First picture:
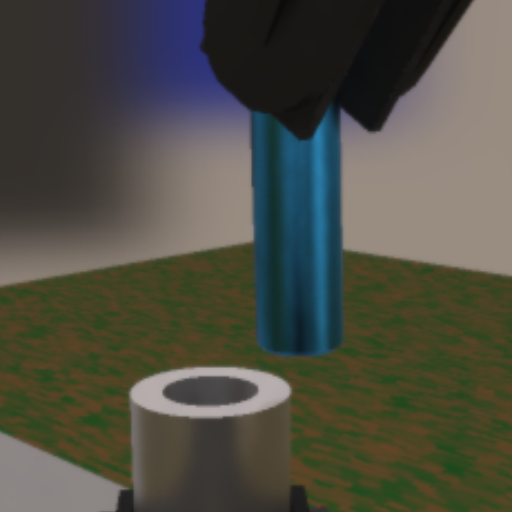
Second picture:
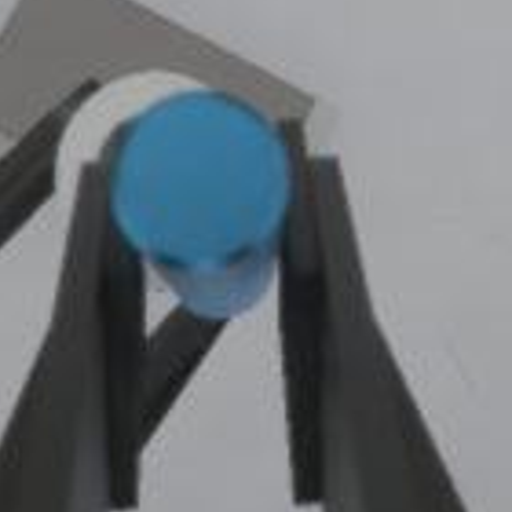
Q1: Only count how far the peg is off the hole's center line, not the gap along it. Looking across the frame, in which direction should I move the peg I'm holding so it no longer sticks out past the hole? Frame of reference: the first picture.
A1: To the left.
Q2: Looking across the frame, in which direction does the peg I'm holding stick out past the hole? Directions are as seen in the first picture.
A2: To the right.
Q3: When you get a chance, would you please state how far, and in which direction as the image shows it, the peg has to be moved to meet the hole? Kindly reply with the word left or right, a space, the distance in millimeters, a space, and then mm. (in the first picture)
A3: left 12.4 mm
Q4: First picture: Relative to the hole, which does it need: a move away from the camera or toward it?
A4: away
